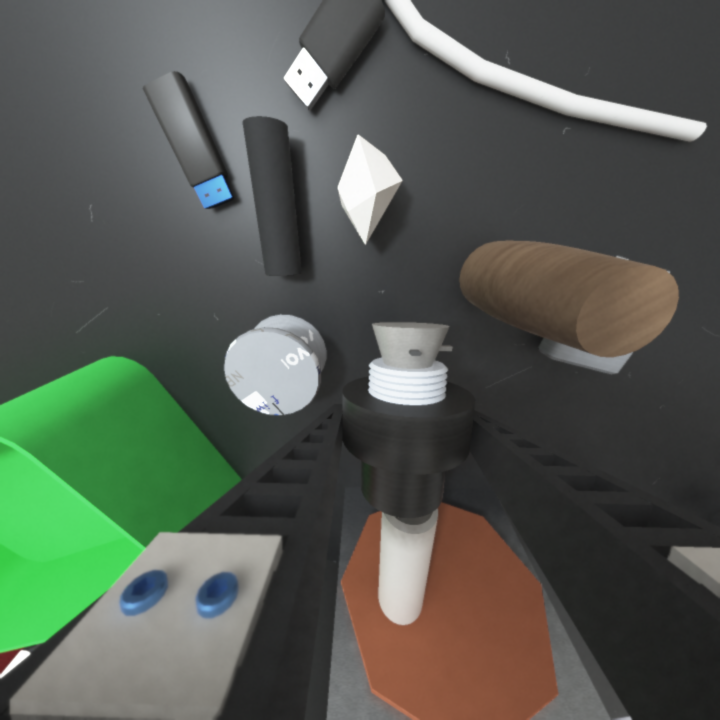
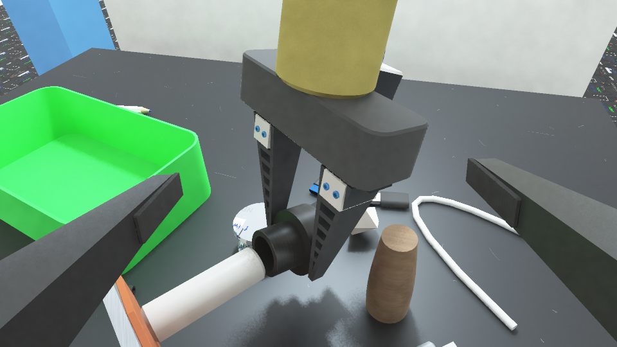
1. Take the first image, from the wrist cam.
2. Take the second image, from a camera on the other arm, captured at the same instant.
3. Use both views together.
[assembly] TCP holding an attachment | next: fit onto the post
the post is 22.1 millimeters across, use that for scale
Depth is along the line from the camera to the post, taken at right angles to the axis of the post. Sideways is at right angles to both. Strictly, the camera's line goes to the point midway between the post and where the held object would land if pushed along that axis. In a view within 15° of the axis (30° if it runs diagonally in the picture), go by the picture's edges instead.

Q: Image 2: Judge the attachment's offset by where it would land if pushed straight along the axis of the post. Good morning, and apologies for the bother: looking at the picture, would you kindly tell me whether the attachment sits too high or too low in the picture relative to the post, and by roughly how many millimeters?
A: Too high, by 2.2 mm
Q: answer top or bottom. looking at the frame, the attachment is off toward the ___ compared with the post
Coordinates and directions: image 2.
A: top
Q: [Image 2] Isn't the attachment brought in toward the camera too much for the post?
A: No
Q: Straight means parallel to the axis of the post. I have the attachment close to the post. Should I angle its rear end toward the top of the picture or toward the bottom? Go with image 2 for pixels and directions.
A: Top
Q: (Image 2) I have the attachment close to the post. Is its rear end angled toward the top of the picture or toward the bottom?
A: Bottom
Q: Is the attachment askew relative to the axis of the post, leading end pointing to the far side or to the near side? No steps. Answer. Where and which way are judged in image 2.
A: near side
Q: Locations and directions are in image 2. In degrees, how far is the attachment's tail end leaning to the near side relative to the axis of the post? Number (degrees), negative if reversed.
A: -10
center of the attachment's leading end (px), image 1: [400, 487]
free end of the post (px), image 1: [410, 503]
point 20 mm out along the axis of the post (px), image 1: [414, 465]
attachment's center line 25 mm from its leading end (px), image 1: [404, 428]
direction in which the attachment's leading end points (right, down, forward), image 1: [-0.02, 0.98, 0.21]
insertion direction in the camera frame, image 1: [0.00, 0.91, 0.41]
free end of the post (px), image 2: [257, 261]
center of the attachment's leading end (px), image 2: [263, 253]
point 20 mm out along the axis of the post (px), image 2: [283, 246]
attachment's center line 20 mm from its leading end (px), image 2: [289, 243]
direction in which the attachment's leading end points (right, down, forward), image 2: [-0.79, 0.21, -0.57]
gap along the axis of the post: 6.9 mm
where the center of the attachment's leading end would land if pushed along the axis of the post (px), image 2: [254, 259]
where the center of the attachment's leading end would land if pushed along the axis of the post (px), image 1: [399, 499]
